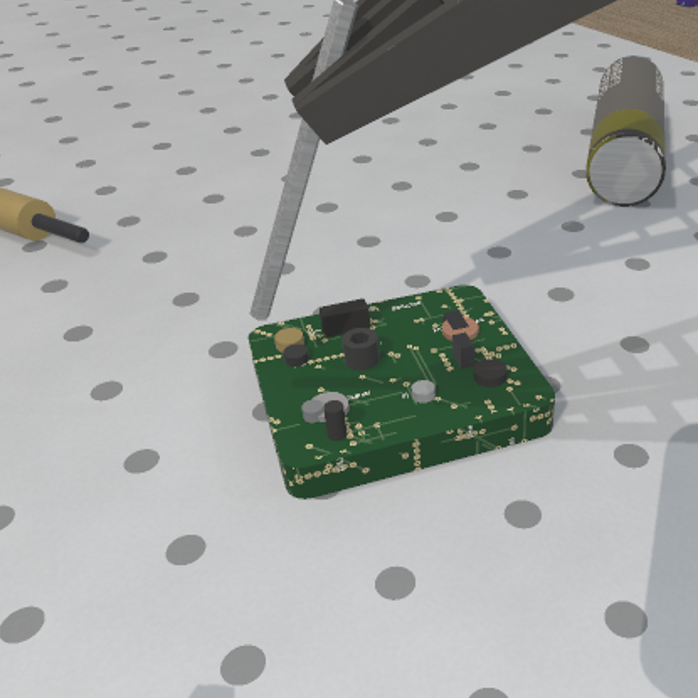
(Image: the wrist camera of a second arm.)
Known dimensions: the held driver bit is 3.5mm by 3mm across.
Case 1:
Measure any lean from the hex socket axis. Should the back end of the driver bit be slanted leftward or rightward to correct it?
It should be slanted leftward.
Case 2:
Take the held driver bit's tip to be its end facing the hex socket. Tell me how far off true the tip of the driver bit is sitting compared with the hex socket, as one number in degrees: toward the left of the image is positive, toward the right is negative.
21°
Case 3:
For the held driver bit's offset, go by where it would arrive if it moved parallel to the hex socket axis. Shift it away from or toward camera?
Away
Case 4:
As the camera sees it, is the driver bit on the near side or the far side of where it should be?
the near side
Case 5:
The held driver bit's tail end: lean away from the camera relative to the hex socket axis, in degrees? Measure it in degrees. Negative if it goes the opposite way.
-6
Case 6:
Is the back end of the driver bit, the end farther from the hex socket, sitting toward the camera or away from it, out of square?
Toward the camera
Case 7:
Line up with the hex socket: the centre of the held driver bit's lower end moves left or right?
Right
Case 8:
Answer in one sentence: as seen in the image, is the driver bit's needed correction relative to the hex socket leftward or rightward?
Its needed correction is rightward.
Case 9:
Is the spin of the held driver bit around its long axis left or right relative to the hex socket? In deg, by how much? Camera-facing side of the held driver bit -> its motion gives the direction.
Can't tell exactly from this view: somewhere between 28° left and 10° right. A closer look or another angle would help.
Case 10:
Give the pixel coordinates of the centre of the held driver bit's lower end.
(259, 315)
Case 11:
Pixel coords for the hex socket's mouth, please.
(359, 337)
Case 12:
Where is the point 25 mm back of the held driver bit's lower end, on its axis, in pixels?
(293, 192)
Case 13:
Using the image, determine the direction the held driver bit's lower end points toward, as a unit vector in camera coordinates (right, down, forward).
[-0.35, 0.74, 0.57]
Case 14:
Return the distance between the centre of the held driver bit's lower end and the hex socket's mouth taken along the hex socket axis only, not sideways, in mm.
9.8
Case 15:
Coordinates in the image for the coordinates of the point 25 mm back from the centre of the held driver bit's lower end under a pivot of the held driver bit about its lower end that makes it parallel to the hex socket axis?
(233, 181)
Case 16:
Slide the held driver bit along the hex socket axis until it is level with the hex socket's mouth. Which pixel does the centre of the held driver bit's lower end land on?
(268, 360)
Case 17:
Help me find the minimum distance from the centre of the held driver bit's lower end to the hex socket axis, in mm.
17.3
